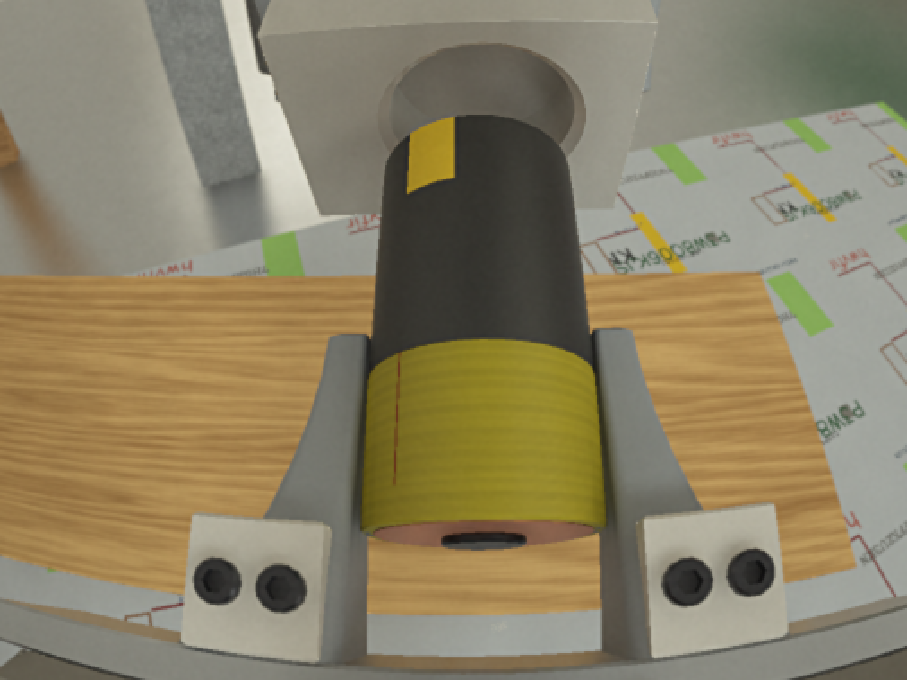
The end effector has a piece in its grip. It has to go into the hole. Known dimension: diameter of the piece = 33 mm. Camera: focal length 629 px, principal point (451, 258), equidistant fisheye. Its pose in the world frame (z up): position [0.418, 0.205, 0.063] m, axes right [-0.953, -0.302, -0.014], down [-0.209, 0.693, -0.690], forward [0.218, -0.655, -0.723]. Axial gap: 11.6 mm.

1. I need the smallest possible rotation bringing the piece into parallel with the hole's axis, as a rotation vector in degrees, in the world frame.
[0, 0, 0]

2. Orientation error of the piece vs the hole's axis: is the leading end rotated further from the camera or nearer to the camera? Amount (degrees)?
0.0°

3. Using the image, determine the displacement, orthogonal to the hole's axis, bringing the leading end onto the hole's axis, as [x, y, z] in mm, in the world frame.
[-1.2, 0.0, 2.0]

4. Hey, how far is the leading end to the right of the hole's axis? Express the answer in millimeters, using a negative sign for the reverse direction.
-1

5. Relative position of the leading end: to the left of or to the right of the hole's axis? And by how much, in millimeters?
left, 1 mm

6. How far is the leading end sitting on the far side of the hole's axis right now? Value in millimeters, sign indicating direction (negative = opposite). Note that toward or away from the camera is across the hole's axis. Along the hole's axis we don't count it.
2

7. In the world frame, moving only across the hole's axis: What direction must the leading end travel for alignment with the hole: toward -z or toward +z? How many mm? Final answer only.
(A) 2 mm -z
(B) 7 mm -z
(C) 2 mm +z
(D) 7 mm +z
C

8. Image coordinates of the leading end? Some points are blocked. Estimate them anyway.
(477, 178)

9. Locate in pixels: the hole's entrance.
(482, 124)

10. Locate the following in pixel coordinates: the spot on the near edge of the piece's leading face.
(474, 112)

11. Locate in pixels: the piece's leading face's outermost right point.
(568, 176)

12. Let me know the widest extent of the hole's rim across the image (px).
187 px

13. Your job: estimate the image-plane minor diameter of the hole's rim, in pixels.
130 px

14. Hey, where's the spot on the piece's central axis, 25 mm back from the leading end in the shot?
(480, 303)

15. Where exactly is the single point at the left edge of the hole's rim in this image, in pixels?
(389, 128)

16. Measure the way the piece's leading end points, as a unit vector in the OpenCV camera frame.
[0.00, -0.85, 0.53]

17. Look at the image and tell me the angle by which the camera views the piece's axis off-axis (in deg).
50.5°

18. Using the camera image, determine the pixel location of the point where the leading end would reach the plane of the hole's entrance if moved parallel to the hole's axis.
(475, 131)

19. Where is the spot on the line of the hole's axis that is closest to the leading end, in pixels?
(483, 171)
